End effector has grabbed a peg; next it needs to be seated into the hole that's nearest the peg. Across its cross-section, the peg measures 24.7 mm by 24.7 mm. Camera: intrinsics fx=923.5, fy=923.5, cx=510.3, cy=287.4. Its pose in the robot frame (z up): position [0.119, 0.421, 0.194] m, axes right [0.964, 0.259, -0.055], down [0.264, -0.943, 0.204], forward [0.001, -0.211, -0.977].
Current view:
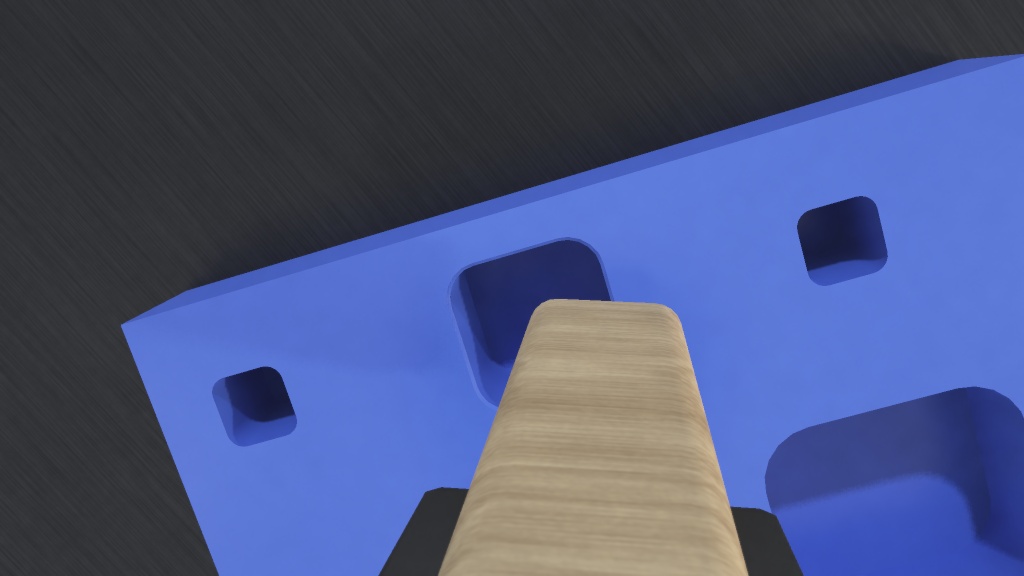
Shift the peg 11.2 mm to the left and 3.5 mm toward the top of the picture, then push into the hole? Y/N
No. Tilt the peg's tail end 3 degrees to the right, pivoting on its tip. Twist it 18 degrees anticlockwise, as seen from its tail end. Then make that move, and push it straight in.
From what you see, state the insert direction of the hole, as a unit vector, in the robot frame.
[0.00, 0.00, -1.00]
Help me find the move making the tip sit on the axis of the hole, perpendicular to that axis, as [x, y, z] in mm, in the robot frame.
[-11.8, 0.5, 0.0]
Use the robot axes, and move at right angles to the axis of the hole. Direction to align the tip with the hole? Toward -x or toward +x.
-x
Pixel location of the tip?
(603, 373)
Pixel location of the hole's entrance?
(537, 327)
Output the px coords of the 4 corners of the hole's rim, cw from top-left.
(440, 275), (591, 232), (633, 378), (486, 418)
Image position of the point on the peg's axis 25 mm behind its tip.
(600, 429)
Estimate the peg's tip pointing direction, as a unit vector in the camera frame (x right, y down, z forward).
[0.11, -0.22, 0.97]
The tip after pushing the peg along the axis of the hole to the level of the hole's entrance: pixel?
(599, 347)
